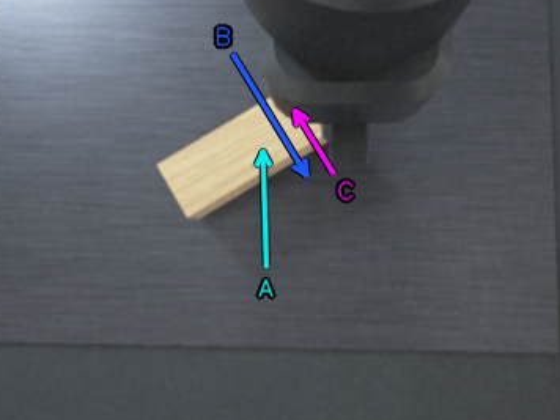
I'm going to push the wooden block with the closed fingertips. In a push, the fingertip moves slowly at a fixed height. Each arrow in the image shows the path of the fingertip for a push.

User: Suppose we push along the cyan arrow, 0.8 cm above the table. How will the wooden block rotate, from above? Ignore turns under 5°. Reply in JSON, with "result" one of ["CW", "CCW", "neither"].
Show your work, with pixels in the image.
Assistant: The push goes from [266, 266] to [263, 152].
In the image, it goes mostly up.
The center of mass is at [249, 150].
The push's line passes right of the center of mass.
Pushing up, right of the center of mass, turns it counterclockwise.
Answer: {"result": "CCW"}
